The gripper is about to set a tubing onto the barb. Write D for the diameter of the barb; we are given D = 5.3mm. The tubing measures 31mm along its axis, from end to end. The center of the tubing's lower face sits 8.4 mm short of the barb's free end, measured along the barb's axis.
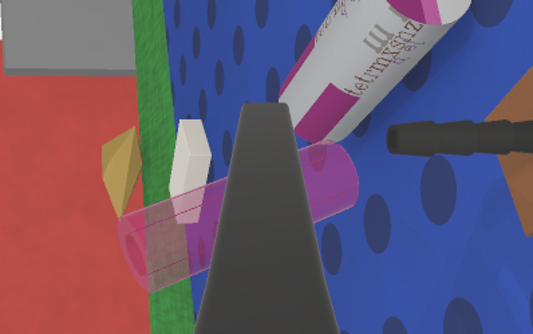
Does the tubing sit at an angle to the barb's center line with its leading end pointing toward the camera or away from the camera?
Away
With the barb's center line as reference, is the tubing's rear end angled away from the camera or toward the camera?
Toward
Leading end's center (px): (337, 173)
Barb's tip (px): (392, 139)
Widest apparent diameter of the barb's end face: 29 px
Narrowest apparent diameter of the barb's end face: 14 px
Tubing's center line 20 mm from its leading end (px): (213, 223)
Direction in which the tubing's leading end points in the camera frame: [0.84, -0.34, 0.43]
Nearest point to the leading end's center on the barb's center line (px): (337, 140)
